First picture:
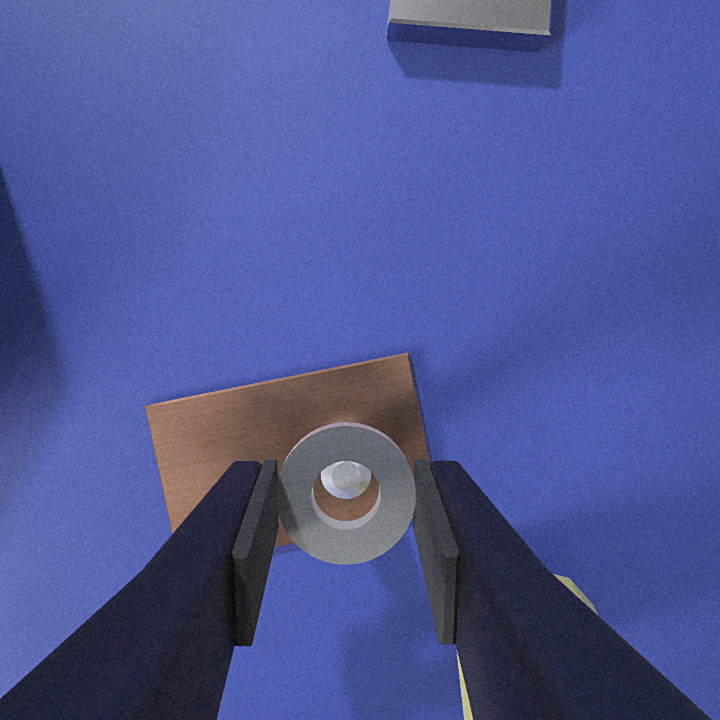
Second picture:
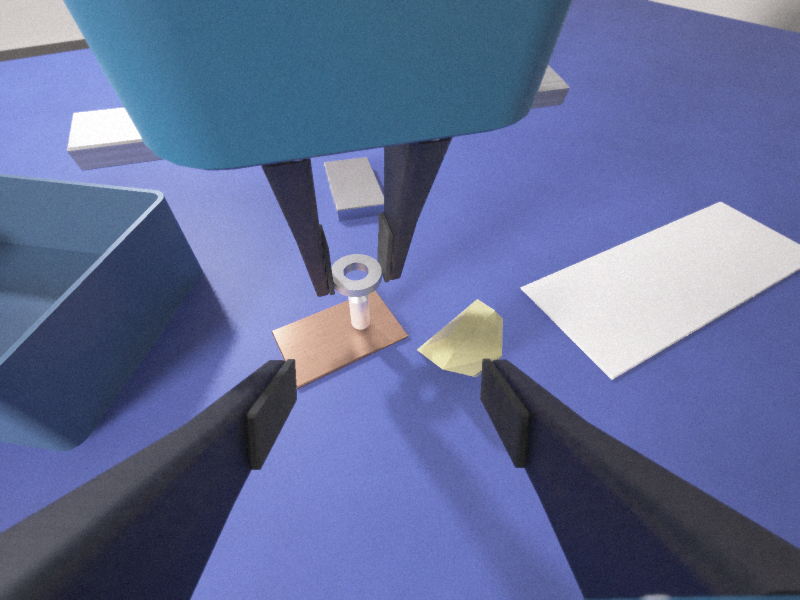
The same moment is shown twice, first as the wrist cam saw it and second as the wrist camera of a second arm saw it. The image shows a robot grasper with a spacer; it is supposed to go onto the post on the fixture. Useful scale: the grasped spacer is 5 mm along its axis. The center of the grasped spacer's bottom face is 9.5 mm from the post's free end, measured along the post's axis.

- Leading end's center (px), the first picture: (346, 488)
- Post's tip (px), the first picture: (346, 476)
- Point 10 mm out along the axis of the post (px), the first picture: (346, 489)
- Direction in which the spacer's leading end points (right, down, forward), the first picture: [-0.03, -0.04, 1.00]
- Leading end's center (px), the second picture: (356, 278)
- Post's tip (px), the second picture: (358, 293)
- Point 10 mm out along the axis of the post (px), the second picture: (356, 278)
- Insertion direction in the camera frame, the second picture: [-0.02, 0.66, 0.75]
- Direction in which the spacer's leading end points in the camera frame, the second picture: [-0.02, 0.66, 0.75]
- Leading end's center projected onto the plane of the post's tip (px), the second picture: (358, 293)
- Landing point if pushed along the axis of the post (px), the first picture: (346, 476)
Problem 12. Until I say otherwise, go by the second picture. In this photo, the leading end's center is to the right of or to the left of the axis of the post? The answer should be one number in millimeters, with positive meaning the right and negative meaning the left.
0.0
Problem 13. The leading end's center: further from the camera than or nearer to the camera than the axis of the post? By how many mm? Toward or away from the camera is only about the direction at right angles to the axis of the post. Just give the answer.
0.0 mm
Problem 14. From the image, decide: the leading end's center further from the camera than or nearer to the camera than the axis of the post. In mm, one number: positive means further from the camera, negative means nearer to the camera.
0.0
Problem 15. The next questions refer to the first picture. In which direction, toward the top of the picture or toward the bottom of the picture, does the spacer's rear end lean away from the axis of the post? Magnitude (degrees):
0.1° down
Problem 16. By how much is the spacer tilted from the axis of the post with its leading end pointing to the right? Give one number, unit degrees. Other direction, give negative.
0.1
